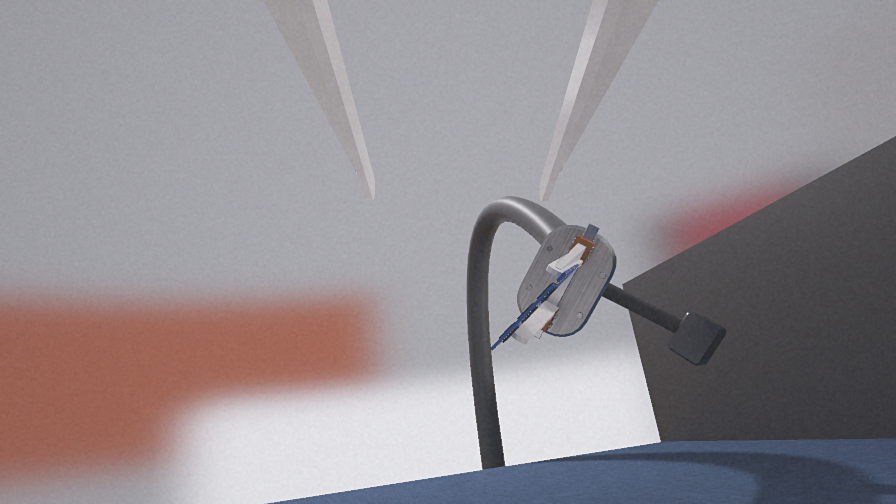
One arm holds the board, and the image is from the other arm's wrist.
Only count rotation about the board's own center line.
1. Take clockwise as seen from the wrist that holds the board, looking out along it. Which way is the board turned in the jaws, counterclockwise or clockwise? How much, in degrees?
15.4 degrees counterclockwise

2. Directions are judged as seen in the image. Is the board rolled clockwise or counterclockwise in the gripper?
clockwise
